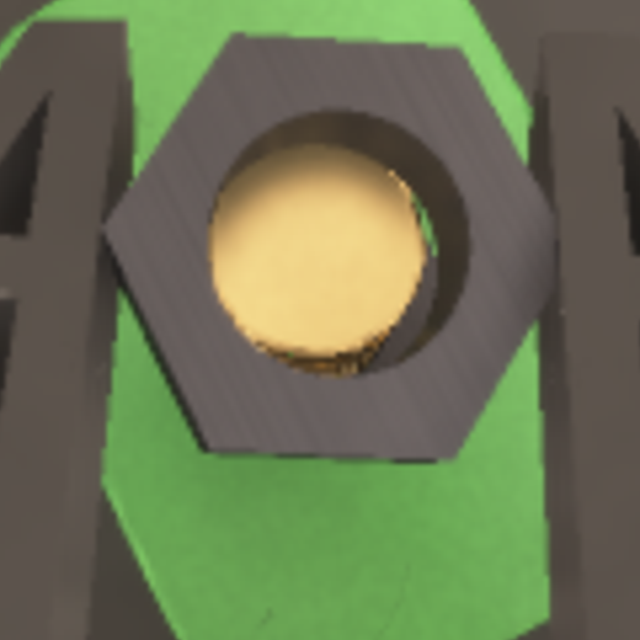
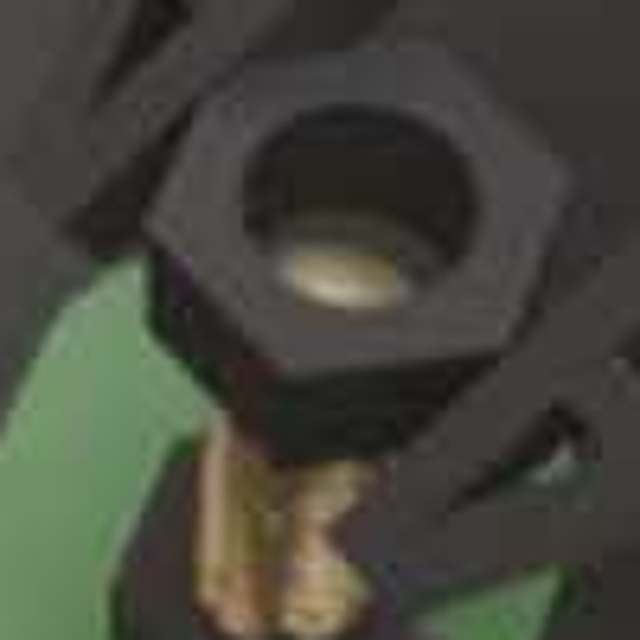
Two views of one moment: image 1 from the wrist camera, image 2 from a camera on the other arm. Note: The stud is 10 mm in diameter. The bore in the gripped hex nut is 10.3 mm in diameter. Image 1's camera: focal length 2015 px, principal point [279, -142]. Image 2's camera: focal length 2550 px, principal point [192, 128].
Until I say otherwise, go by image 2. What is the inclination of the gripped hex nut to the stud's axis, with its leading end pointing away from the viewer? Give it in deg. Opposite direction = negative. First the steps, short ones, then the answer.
If it were straight, the gripped hex nut would be seen about 29° from end-on
It's seen about 32° from end-on
Its tail end leans 32 - 29 = 3° away from the viewer, so its leading end points toward the viewer
Final answer: -3

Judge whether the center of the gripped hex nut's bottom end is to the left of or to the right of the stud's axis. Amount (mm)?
right, 0.5 mm

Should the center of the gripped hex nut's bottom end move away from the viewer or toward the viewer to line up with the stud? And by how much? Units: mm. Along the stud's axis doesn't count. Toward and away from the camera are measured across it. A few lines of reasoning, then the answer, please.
Leading end at [346, 306], stud at [329, 329]
Gap along the axis ≈ 0.7 mm
Pushed straight on, it lands at [344, 314]
Its miss has a component of 18.3 px away from the viewer
Scale that way ≈ 19.36 px/mm
Offset = 18.3 / 19.36 = 0.9 mm
Final answer: toward, 0.9 mm

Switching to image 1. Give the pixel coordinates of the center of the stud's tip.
[314, 241]

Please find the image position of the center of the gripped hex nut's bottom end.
[318, 264]

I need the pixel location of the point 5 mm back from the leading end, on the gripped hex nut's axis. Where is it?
[330, 251]

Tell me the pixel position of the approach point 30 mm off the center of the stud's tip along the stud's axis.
[346, 107]

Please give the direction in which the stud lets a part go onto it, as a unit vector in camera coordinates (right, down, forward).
[-0.02, 0.31, 0.95]

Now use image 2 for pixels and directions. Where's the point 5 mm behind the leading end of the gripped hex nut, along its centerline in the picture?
[354, 245]

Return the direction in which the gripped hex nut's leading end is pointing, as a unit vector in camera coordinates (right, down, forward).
[-0.02, 0.59, 0.81]

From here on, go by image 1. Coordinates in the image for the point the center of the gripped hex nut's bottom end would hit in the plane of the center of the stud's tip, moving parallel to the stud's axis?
[317, 266]
